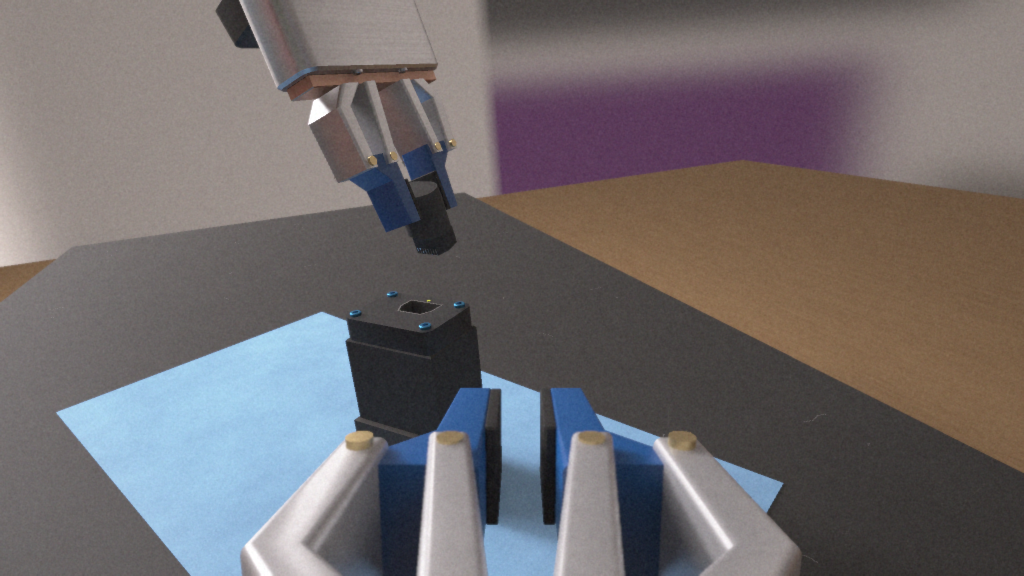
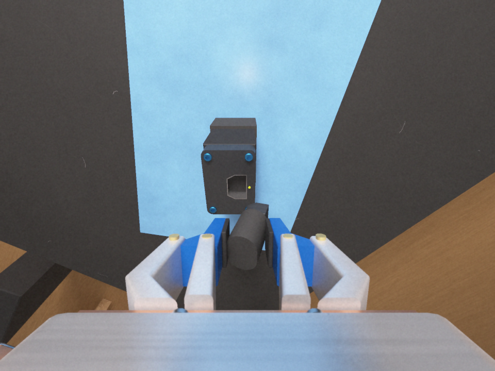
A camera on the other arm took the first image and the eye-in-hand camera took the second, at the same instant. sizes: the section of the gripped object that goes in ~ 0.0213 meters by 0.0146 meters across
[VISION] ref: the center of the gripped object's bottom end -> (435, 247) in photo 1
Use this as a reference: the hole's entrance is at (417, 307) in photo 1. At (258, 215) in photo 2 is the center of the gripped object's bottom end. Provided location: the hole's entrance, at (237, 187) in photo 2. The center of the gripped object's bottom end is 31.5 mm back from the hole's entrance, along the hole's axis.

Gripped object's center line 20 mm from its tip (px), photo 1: (424, 217)
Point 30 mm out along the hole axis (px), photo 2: (235, 208)
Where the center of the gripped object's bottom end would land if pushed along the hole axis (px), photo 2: (256, 192)
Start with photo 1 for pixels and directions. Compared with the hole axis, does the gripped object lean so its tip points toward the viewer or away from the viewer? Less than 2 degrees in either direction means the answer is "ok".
Away
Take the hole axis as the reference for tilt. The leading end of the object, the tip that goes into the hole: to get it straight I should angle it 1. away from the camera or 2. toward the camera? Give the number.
2
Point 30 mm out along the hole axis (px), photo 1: (410, 257)
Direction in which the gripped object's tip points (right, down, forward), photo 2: [0.29, -0.46, 0.84]
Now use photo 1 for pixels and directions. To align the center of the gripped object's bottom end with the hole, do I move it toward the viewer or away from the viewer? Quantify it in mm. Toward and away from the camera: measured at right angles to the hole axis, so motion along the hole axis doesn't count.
9.4 mm toward
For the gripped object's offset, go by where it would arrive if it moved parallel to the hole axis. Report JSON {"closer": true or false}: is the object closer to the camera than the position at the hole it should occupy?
{"closer": false}
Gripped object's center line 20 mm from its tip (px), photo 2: (250, 233)
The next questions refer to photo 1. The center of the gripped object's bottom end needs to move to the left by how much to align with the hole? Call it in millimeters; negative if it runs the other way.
14.3
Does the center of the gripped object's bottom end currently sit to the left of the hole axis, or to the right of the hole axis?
Right
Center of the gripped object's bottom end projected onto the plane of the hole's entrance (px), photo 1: (441, 298)
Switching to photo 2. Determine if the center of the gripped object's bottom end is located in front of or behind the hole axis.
Behind
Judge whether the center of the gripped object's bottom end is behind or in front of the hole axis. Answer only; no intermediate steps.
Behind
